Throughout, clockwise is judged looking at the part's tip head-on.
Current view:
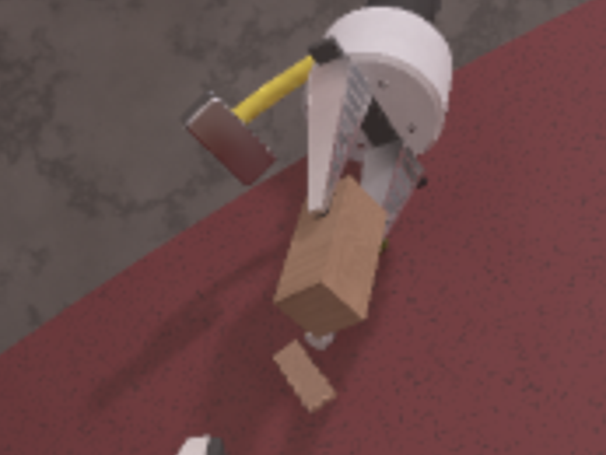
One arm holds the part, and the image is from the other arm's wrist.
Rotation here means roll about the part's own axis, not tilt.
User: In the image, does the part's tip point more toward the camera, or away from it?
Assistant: toward

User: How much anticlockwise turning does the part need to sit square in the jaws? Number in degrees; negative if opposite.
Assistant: -10
